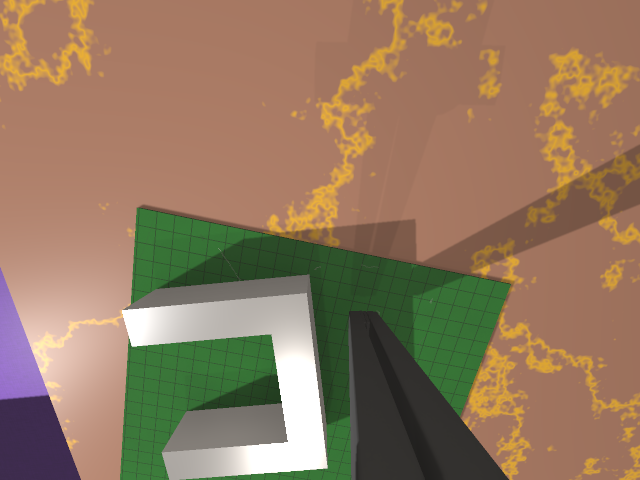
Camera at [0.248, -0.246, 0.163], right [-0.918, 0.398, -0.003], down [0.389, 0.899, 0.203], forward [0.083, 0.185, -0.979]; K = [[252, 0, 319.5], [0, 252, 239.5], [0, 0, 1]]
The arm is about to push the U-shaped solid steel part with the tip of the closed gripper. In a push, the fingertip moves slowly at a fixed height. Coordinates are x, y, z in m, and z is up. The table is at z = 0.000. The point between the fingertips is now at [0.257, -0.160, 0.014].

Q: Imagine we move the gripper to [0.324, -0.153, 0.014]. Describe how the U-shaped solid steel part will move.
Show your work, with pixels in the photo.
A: The push goes from [362, 318] to [272, 363].
In the photo, it goes mostly left.
The center of mass is at [256, 375].
The push's line passes through the center of mass.
Pushing left, through the center of mass, slides it with almost no turn.
Answer: It slides along with almost no turn.
